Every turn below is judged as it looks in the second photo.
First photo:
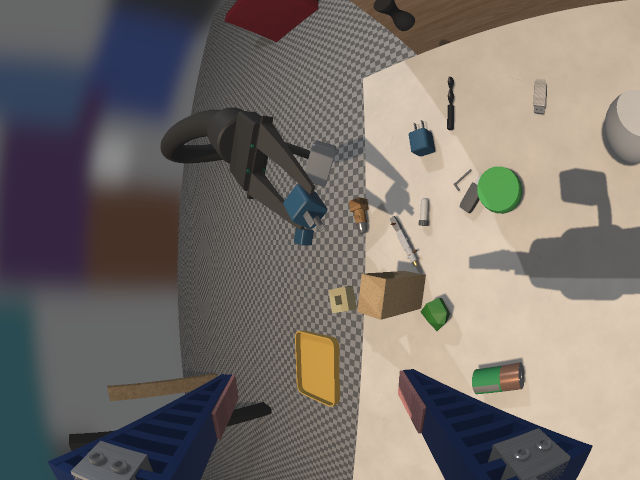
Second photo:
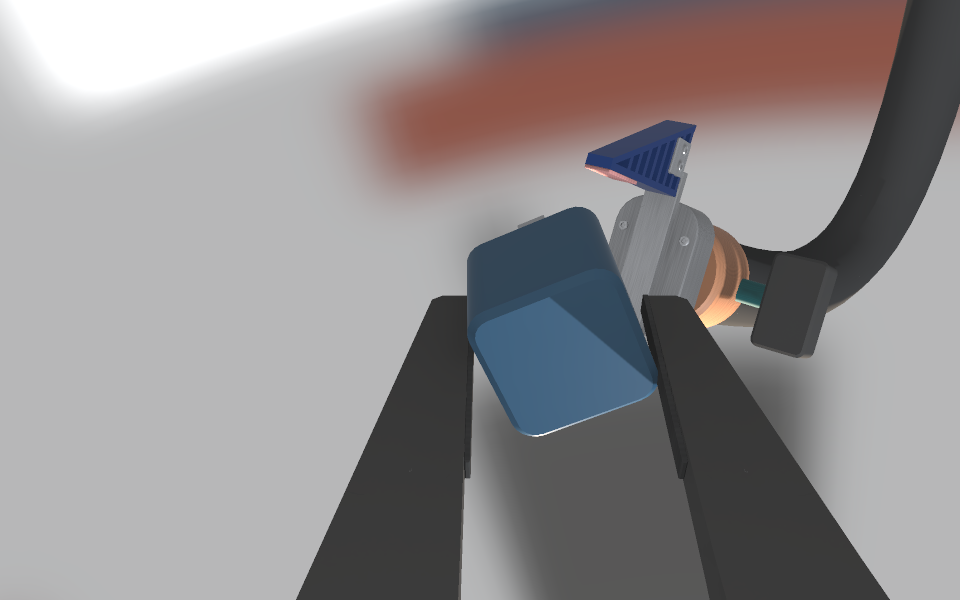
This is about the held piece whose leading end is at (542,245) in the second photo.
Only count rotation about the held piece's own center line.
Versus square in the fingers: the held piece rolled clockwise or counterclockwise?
counterclockwise
